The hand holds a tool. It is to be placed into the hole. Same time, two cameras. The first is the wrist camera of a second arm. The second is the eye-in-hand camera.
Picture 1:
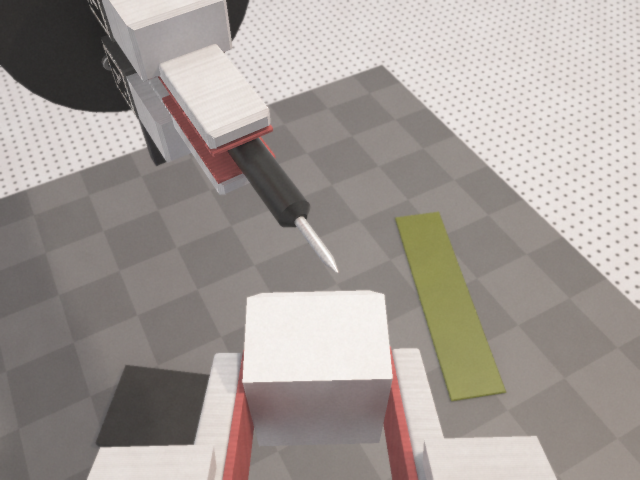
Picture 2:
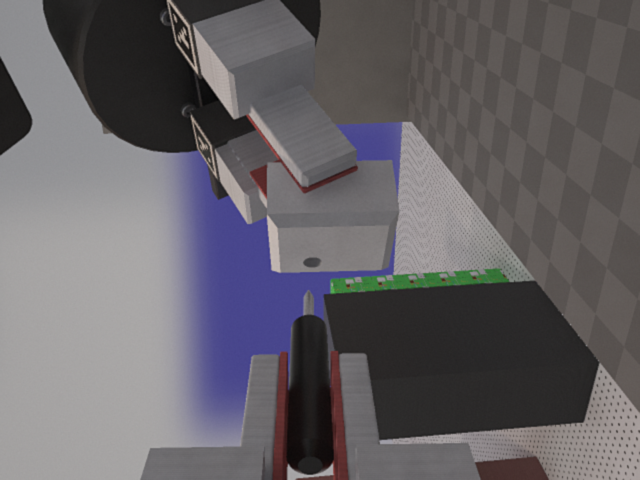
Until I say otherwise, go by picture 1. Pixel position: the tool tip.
(338, 273)
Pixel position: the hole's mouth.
(343, 313)
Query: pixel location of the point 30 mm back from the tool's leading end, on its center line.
(263, 172)
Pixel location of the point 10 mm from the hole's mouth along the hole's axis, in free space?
(341, 269)
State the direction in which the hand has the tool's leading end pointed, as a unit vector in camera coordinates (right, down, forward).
[0.52, 0.70, -0.50]
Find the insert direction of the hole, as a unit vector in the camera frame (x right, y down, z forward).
[0.02, 0.80, -0.60]
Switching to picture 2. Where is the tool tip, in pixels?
(308, 290)
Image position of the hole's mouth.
(312, 262)
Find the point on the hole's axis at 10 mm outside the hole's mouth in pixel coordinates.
(314, 298)
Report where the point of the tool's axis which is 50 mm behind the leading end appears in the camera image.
(310, 444)
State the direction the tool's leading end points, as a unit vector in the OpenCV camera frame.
[-0.02, -0.42, 0.91]
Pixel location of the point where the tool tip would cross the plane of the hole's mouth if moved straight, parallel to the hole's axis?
(307, 261)
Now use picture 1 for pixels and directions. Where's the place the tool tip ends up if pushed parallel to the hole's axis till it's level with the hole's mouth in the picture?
(340, 310)
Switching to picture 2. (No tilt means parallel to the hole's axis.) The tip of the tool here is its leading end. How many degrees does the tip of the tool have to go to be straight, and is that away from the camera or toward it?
30°, toward the camera
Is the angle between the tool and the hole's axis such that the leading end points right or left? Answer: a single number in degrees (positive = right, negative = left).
1
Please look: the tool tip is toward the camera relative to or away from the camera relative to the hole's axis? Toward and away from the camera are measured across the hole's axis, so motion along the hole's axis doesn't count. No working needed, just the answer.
toward
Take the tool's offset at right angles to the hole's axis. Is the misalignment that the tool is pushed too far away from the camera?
No
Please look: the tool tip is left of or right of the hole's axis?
left
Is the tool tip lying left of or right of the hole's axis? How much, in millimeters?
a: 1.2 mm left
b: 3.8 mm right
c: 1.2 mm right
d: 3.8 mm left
a
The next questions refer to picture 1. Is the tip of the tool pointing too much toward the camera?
No
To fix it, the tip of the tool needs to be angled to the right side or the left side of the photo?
It needs to be angled to the left side.
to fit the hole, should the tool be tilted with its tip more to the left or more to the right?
left
